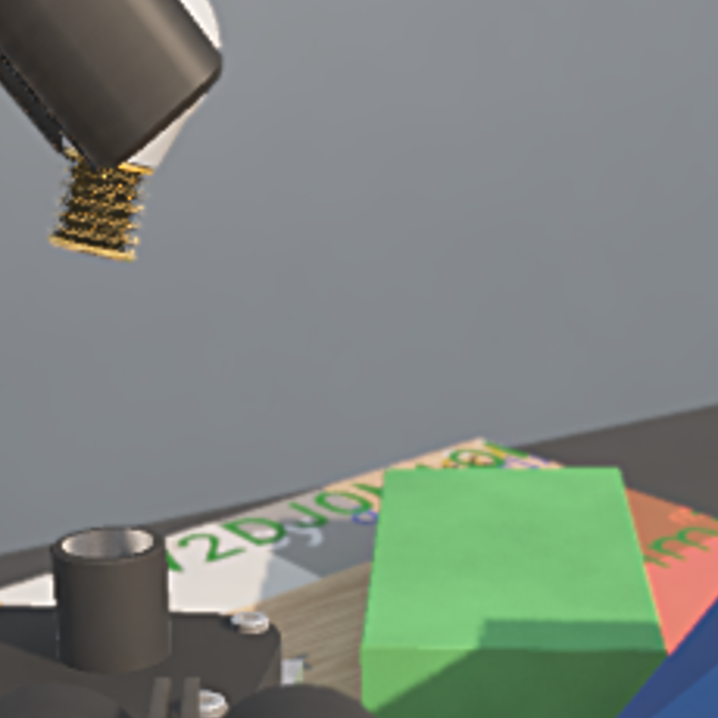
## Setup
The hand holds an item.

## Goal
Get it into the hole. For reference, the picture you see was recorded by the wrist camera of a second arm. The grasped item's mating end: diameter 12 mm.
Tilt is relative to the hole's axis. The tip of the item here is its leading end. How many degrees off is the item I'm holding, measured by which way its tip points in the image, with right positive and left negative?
-16°
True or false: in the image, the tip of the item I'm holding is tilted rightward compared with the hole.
False
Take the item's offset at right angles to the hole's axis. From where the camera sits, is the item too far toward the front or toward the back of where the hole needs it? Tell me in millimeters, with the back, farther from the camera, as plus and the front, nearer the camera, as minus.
-2.4 mm
